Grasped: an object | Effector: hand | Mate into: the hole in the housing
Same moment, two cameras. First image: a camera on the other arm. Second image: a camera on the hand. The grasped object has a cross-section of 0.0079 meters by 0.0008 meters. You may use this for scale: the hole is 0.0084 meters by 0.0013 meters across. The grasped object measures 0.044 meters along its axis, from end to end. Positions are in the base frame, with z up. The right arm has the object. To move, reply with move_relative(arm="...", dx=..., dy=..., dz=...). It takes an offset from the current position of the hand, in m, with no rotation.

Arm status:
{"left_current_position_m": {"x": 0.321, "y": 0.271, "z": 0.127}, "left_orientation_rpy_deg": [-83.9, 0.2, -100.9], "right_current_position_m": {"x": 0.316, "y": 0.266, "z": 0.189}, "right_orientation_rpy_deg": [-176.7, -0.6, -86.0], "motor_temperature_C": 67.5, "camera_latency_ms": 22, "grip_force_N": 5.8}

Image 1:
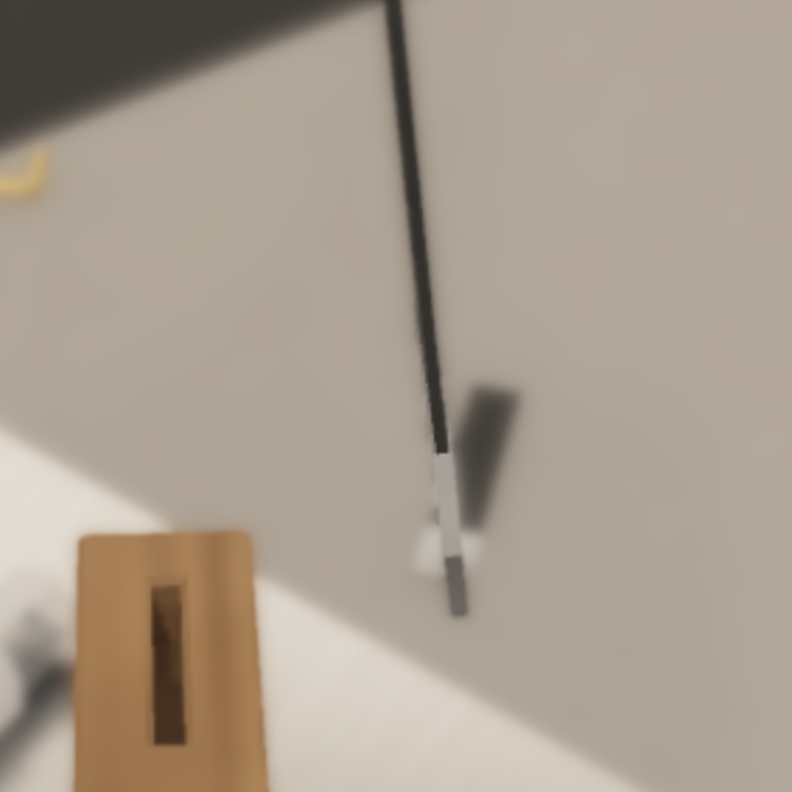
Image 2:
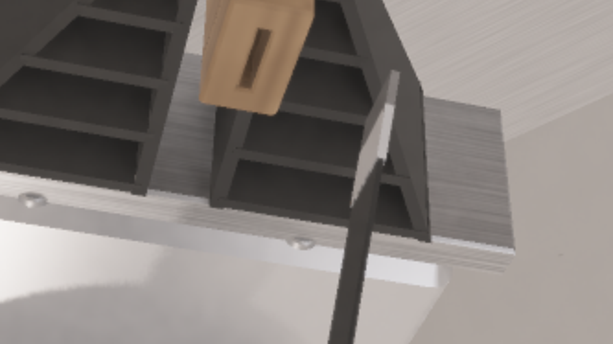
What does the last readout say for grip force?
5.8 N
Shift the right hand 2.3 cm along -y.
move_relative(arm="right", dx=0.000, dy=-0.023, dz=0.000)
